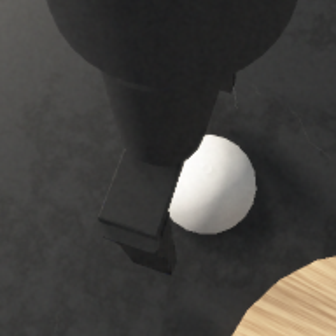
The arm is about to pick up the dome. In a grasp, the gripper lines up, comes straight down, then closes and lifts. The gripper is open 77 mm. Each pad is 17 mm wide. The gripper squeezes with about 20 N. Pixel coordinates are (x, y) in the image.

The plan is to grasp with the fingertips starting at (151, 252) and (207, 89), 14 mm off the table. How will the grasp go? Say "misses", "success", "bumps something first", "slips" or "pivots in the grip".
slips
